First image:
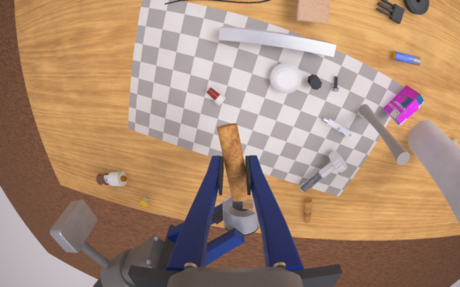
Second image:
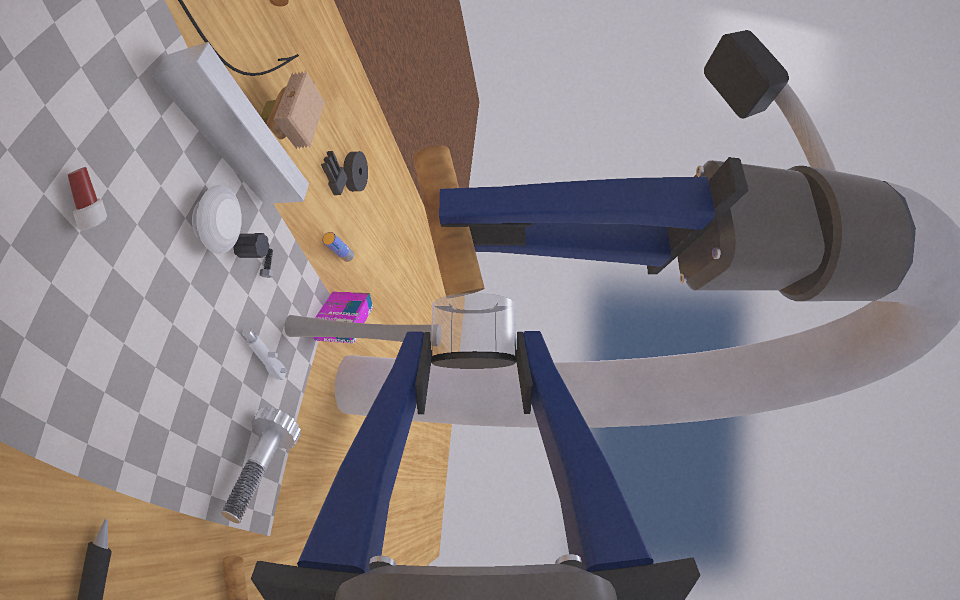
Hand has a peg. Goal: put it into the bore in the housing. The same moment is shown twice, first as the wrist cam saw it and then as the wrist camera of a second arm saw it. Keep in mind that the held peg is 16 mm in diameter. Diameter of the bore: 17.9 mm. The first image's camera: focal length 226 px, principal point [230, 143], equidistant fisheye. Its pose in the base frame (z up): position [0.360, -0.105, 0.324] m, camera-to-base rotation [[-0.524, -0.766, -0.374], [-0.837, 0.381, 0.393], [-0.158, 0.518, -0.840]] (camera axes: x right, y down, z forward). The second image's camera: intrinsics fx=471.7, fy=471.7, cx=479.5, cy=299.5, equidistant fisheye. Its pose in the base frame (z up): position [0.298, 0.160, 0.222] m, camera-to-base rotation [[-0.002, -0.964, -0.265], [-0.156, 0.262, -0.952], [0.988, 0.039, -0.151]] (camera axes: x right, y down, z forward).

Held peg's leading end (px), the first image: [241, 196]
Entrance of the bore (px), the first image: [242, 203]
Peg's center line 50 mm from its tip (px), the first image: [229, 140]
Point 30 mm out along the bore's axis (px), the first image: [242, 174]
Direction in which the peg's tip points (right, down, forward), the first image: [0.19, 0.96, 0.21]
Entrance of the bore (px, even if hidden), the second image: [473, 304]
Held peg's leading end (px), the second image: [465, 293]
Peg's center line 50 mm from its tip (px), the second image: [437, 179]
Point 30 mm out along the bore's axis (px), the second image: [473, 235]
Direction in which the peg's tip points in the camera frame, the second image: [0.24, 0.97, -0.08]
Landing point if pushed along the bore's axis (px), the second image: [465, 303]
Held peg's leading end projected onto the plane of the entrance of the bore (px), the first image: [241, 200]
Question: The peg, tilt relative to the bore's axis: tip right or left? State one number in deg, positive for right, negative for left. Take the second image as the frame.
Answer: +14
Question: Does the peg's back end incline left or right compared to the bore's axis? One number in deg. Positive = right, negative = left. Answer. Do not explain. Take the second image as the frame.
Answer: -14
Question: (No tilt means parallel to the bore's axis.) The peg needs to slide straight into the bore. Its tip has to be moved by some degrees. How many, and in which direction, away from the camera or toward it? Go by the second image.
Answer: 10 degrees, toward the camera.
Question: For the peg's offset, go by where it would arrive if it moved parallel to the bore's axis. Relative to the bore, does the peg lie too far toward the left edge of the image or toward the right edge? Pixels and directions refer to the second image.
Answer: It lies too far toward the left edge.
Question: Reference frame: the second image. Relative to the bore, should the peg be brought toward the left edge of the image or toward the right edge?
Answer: It should be brought toward the right edge.
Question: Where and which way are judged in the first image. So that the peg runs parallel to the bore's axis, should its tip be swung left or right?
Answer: Left
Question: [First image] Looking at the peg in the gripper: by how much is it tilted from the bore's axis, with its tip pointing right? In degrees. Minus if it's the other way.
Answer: +11
